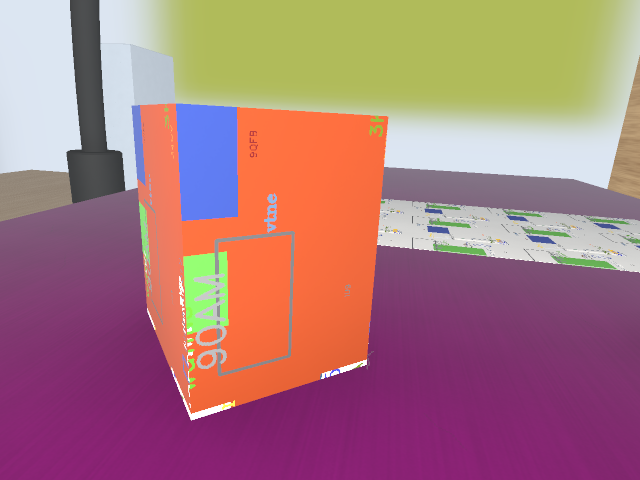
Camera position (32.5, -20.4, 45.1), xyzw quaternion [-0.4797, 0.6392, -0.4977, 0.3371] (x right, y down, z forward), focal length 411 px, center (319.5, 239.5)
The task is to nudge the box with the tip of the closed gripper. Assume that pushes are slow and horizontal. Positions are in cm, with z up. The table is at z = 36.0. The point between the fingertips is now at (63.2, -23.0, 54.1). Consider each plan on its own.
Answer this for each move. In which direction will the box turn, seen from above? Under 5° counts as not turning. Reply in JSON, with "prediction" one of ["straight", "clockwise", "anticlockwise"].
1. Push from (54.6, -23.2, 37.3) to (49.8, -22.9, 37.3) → {"prediction": "straight"}
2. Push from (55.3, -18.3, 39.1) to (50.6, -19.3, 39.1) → {"prediction": "anticlockwise"}
